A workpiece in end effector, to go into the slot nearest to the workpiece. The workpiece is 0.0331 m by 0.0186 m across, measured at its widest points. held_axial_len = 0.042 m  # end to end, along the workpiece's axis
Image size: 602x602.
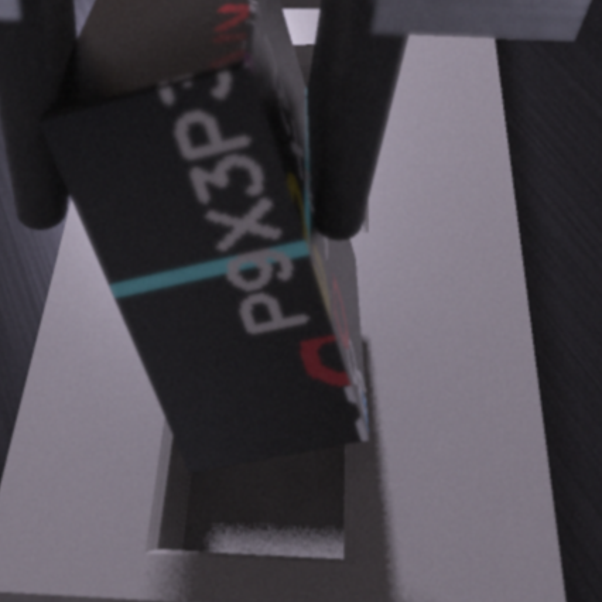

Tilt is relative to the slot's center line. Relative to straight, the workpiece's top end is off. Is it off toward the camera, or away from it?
away

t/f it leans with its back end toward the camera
false

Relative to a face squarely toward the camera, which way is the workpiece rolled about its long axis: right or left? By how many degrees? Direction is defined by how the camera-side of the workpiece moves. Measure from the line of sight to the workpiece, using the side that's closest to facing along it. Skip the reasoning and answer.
Left, 12.8 deg

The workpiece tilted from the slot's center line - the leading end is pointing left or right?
Right

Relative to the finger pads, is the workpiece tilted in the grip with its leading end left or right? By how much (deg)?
Right, 19.8 deg

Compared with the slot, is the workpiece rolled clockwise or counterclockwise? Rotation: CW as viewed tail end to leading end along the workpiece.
Counterclockwise

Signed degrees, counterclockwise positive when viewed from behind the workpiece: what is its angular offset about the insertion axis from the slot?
+4.2

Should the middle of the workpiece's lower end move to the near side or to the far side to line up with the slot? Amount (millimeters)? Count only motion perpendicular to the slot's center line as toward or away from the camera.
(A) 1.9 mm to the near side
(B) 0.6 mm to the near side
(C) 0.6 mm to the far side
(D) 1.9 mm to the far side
A

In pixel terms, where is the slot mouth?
[259, 413]

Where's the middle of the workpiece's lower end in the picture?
[281, 358]

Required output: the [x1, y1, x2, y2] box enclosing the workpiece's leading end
[194, 264, 365, 472]

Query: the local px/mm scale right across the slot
8.6

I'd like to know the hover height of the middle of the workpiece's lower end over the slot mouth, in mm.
7.8 mm

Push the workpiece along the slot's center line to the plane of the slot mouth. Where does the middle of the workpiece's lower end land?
[283, 398]
